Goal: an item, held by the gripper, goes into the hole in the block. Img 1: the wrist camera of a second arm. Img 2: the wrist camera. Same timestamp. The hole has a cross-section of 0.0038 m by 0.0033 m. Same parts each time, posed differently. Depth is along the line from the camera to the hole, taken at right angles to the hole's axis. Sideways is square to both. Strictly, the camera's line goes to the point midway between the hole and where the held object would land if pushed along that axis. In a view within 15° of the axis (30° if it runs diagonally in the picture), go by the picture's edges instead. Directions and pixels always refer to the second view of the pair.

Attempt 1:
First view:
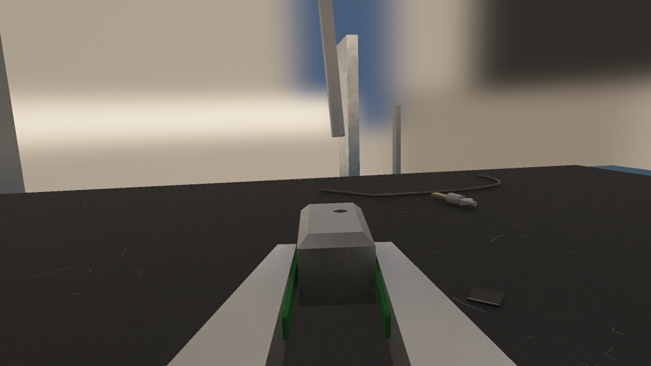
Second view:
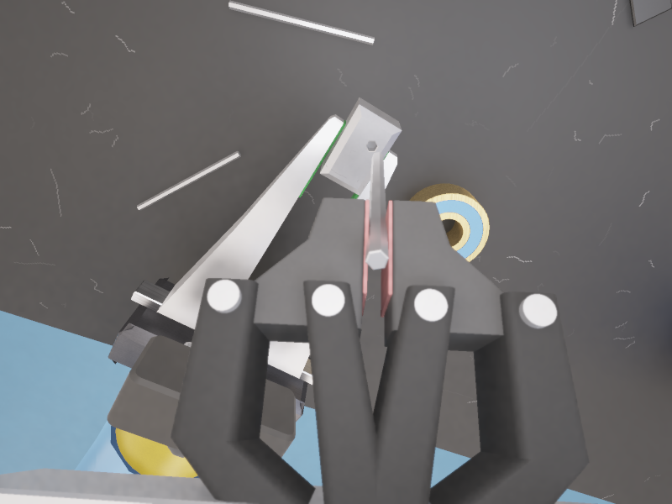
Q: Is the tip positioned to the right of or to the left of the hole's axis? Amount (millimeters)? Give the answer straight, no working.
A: Right, 1.4 mm
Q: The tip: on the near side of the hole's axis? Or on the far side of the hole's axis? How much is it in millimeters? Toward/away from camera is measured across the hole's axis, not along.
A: Near side, 1.8 mm
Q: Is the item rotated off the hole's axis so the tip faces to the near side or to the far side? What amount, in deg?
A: Far side, 5 degrees
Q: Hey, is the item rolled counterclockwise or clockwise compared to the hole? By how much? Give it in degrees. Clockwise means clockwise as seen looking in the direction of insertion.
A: Counterclockwise, 13 degrees
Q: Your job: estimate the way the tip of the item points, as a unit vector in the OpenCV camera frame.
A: [0.09, -0.43, 0.90]

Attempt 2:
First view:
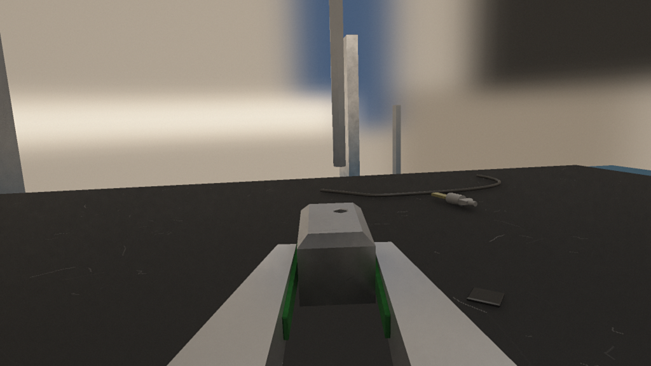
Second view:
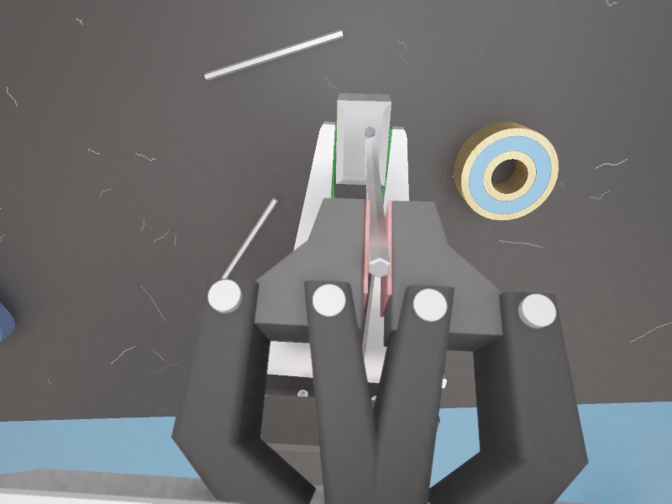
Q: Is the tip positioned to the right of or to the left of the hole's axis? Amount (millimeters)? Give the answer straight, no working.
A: 0.0 mm
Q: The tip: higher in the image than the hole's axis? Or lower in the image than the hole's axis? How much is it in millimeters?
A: 0.0 mm
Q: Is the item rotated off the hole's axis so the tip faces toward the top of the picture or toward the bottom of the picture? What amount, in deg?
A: 0 degrees
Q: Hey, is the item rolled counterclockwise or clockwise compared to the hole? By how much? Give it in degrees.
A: 0 degrees
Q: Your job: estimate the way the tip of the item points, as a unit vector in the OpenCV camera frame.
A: [0.05, -0.50, 0.86]

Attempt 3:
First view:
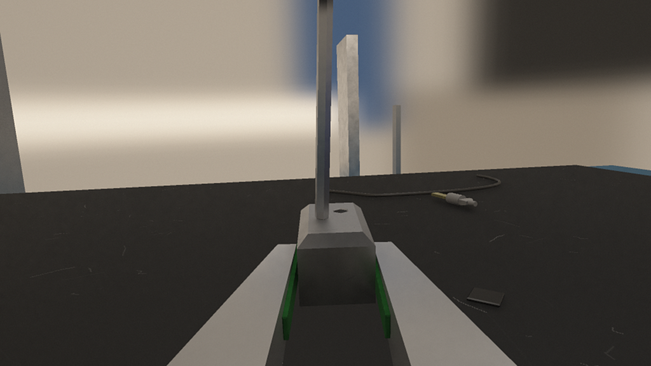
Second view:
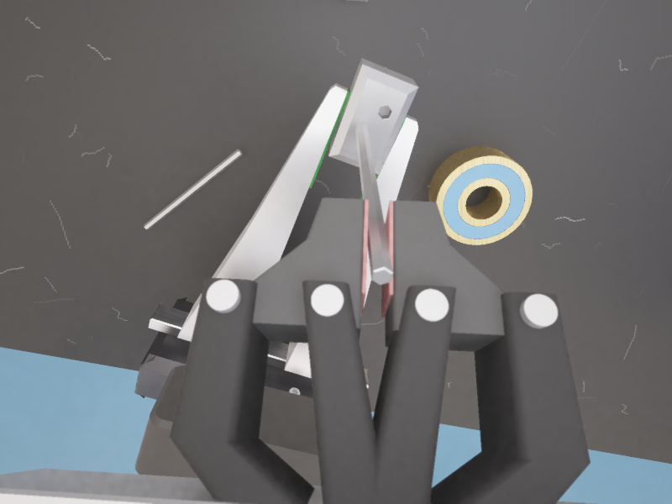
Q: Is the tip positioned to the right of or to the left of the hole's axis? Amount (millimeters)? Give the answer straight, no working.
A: Left, 6.7 mm
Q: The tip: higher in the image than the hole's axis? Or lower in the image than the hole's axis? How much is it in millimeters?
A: Lower, 3.9 mm
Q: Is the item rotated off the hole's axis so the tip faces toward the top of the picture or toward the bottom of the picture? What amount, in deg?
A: Up, 3 degrees
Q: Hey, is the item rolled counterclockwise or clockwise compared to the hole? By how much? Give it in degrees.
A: Counterclockwise, 12 degrees
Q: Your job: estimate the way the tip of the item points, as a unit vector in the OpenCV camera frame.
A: [0.00, -0.58, 0.82]

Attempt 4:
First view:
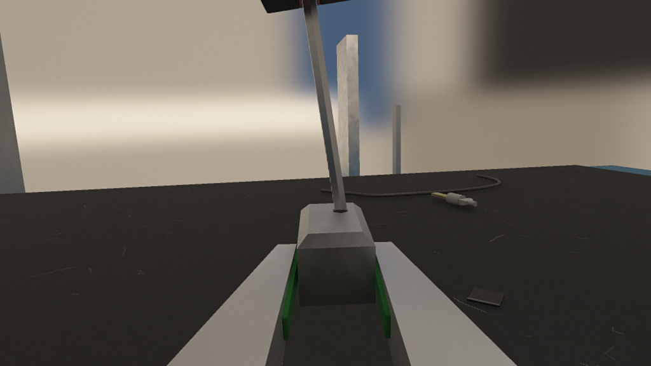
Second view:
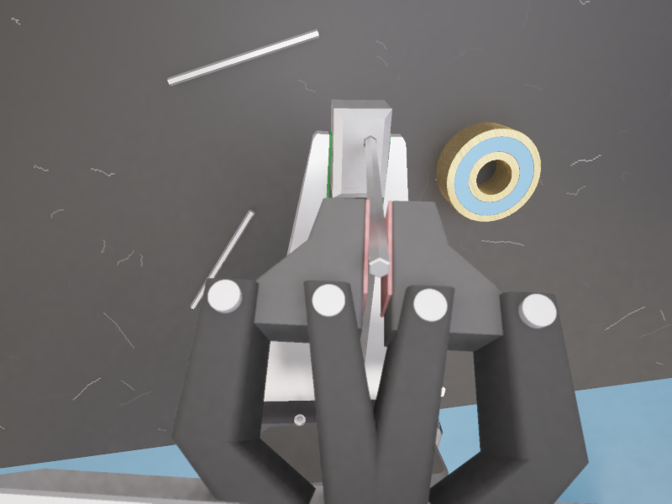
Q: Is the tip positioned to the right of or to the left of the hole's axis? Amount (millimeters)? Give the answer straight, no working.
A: Right, 0.1 mm
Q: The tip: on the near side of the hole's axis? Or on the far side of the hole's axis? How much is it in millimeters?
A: Near side, 0.1 mm
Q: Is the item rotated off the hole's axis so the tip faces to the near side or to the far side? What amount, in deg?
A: Far side, 4 degrees
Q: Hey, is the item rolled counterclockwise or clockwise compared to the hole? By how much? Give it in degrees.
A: Counterclockwise, 4 degrees
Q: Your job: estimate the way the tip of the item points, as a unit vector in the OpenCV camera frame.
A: [0.05, -0.50, 0.86]
